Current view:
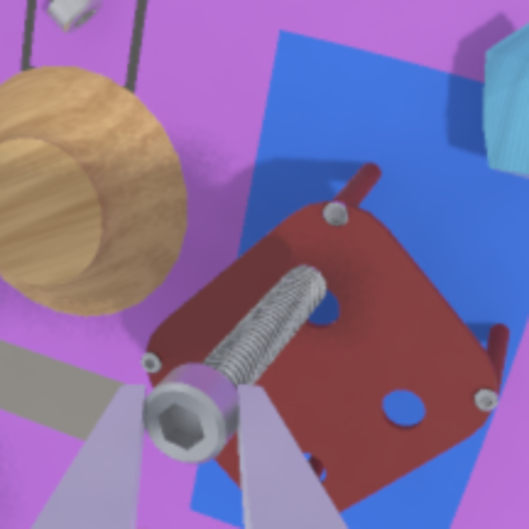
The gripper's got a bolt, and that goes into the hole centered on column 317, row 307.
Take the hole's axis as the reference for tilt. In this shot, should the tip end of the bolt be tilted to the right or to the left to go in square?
It should be tilted to the left.

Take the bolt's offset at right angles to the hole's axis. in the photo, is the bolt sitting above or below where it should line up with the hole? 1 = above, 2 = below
1

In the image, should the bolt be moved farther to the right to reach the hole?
No

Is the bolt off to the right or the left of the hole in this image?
The right
